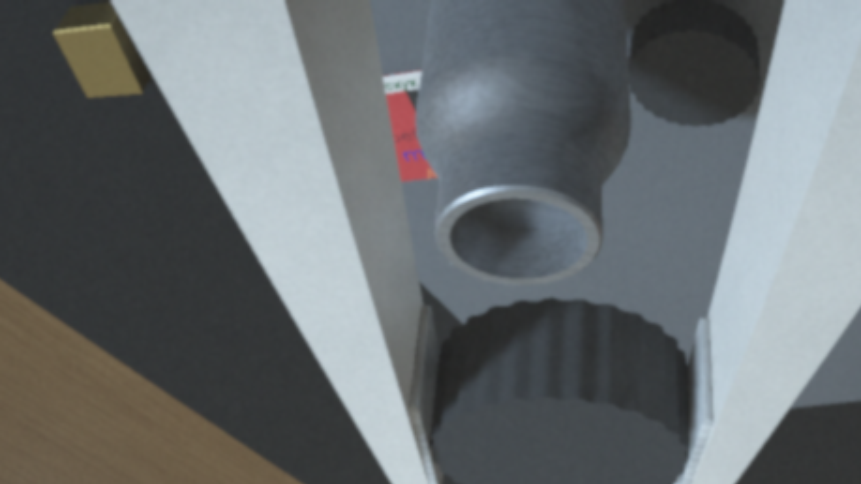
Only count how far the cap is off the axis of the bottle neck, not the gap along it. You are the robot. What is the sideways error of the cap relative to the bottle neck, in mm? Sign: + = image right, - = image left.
+7.7 mm

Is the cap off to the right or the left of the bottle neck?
It's off to the right.

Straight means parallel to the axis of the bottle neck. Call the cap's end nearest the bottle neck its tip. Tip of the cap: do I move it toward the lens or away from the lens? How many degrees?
Toward the lens, 2°

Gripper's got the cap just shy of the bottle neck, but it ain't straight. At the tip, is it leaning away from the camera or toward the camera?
Away

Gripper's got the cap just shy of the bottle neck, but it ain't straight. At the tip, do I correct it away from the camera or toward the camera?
Toward

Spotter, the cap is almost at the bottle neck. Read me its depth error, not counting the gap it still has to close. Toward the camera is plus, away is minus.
+19.4 mm

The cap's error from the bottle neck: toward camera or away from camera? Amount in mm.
Toward camera, 19.4 mm.

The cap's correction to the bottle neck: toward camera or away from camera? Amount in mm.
Away from camera, 19.4 mm.
